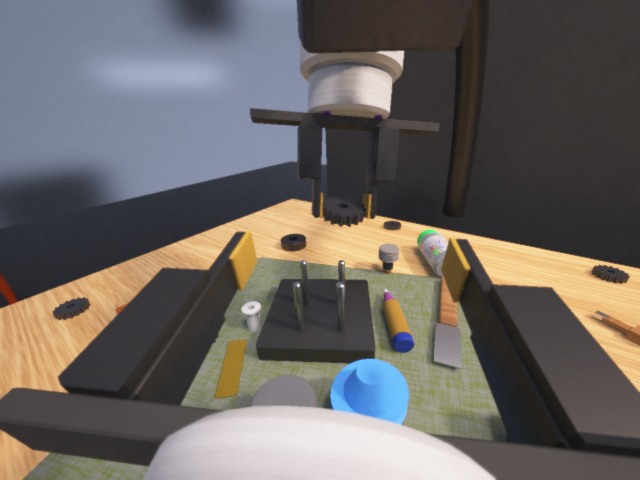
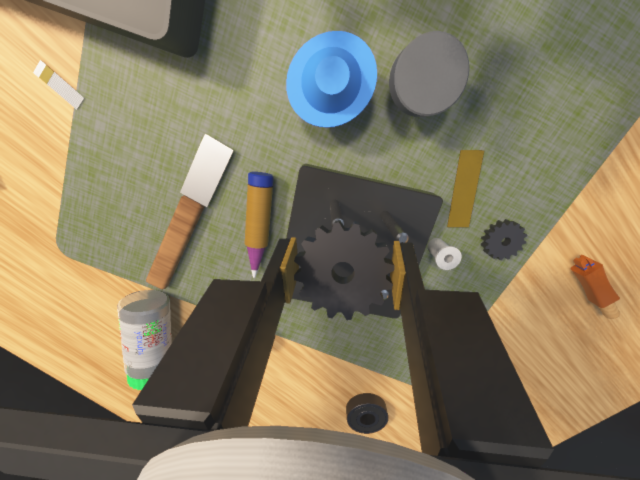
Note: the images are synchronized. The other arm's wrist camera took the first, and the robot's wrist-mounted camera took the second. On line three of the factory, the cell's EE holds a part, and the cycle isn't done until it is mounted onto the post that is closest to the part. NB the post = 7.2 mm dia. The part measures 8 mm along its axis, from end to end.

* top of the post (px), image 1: (340, 283)
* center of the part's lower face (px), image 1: (341, 215)
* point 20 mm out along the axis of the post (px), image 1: (340, 263)
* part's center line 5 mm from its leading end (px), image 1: (342, 209)
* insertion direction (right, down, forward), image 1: [0.04, 0.90, 0.43]
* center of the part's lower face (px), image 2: (343, 266)
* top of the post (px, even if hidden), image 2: (338, 225)
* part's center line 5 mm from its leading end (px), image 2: (343, 270)
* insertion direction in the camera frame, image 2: [0.00, -0.36, 0.93]
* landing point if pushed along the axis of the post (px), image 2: (336, 217)
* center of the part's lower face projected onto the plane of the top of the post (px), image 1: (342, 286)
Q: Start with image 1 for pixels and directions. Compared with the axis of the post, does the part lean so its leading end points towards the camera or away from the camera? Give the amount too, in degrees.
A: 8° away
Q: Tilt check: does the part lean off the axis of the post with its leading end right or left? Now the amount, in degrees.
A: 8° left
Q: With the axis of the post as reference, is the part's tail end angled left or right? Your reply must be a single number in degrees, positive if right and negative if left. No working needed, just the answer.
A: 8
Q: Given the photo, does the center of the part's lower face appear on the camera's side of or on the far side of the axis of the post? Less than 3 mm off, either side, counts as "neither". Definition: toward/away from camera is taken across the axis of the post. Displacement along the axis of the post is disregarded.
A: camera's side
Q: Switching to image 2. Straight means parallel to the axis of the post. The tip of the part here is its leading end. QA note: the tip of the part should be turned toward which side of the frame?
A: Left
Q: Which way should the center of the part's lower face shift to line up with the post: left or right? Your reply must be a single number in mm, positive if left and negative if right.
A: -0.3
